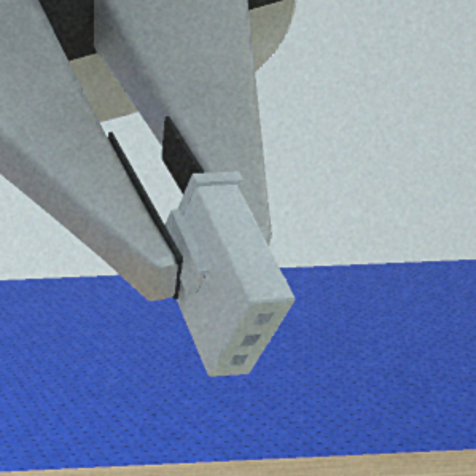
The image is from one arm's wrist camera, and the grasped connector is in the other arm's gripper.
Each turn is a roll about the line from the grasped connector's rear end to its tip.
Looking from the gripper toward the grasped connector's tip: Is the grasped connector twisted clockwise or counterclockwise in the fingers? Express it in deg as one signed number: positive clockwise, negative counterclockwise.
-14
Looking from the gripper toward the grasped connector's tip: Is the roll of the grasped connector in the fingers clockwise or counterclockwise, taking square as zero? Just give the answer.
counterclockwise
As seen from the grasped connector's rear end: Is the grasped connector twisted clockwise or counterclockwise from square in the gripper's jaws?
counterclockwise
